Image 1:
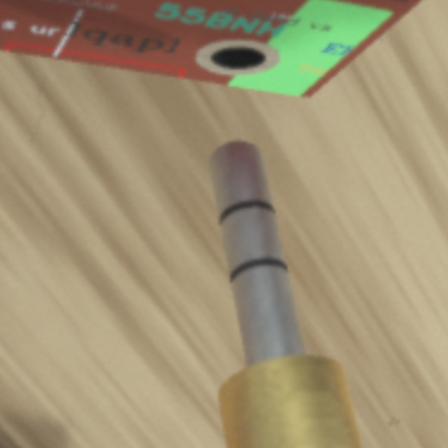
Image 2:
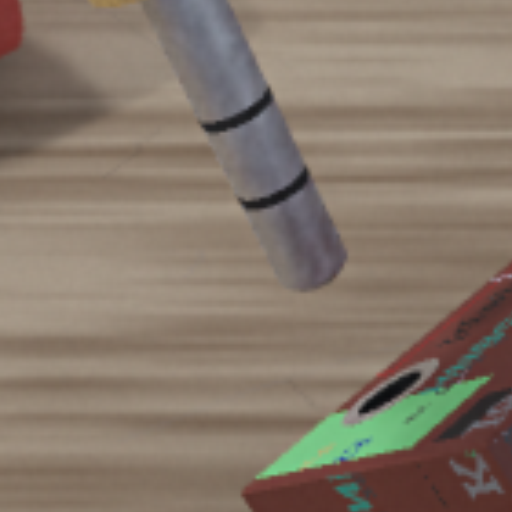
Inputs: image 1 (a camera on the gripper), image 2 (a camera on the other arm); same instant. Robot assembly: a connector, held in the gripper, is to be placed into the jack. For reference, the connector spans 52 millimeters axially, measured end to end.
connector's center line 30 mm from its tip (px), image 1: (281, 385)
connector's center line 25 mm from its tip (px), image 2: (192, 19)
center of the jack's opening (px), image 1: (238, 57)
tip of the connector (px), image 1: (234, 152)
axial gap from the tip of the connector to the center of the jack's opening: 11.9 mm

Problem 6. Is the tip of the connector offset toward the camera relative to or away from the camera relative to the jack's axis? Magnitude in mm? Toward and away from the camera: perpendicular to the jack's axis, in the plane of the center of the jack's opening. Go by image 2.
away, 0.5 mm
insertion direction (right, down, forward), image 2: [0.55, 0.79, 0.26]

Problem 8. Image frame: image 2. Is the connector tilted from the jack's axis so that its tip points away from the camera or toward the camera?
away
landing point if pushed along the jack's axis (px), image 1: (233, 58)

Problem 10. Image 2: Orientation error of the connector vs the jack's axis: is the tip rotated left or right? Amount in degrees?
left, 7 deg

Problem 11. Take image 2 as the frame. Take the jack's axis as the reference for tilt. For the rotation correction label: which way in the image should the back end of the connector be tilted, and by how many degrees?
Left, 7°
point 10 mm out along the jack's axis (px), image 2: (327, 297)
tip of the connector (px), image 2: (318, 276)
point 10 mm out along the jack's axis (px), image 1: (238, 136)
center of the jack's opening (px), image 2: (390, 392)
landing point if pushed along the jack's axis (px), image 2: (392, 390)

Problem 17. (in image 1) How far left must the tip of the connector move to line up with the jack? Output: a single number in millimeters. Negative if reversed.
-0.6

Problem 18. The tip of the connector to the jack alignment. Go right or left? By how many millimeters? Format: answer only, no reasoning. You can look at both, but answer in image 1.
right, 0.6 mm
